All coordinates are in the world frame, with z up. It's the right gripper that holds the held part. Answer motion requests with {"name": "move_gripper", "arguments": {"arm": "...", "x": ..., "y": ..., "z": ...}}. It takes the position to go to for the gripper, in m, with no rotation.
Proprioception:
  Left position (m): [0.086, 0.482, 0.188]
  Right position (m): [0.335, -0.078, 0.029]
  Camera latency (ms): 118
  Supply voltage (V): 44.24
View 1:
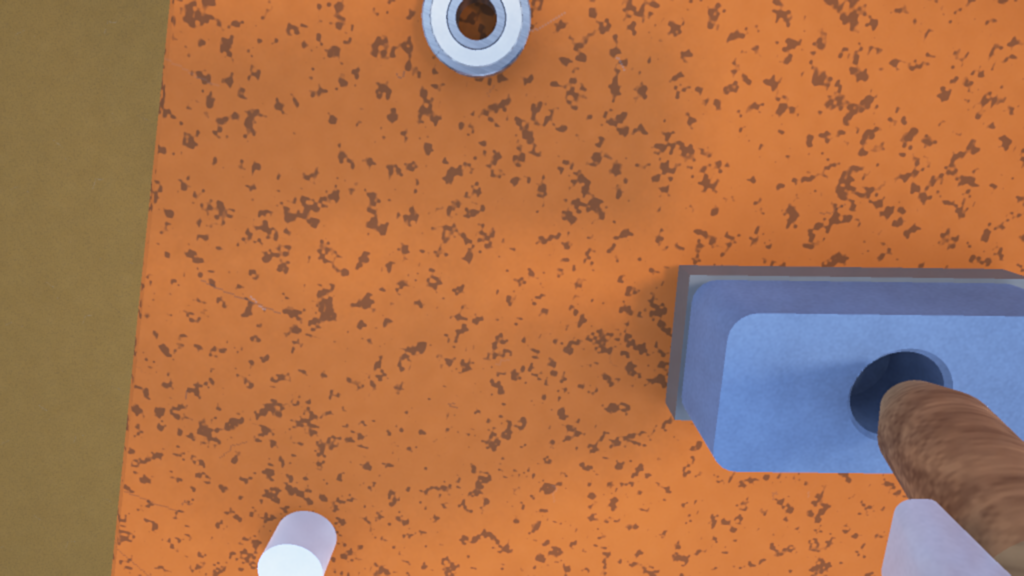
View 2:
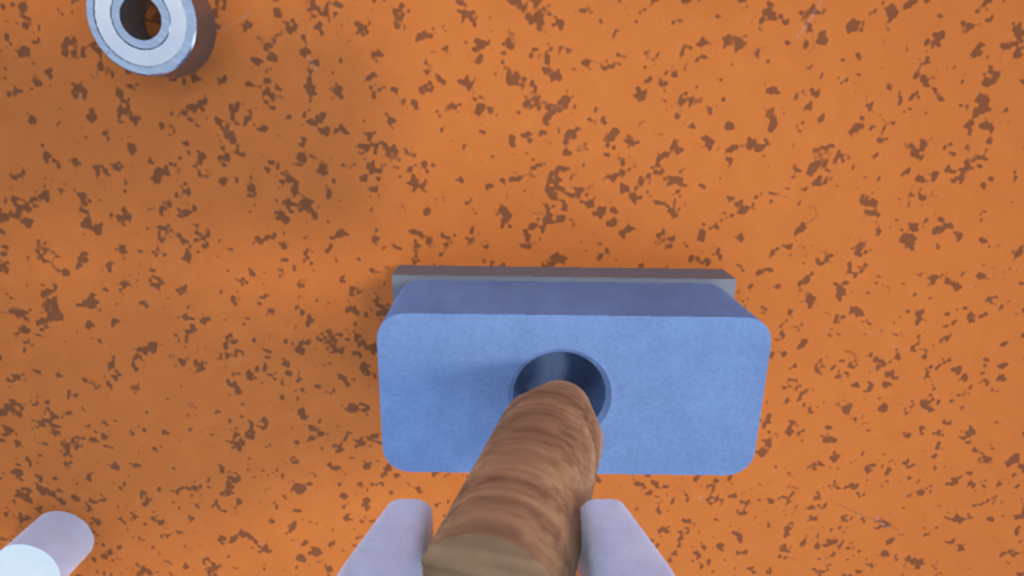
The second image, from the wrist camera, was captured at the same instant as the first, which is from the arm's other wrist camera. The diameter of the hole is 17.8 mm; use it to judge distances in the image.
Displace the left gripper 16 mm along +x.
{"name": "move_gripper", "arguments": {"arm": "left", "x": 0.102, "y": 0.482, "z": 0.188}}
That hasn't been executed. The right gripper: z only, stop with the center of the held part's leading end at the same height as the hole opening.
{"name": "move_gripper", "arguments": {"arm": "right", "x": 0.335, "y": -0.078, "z": 0.025}}
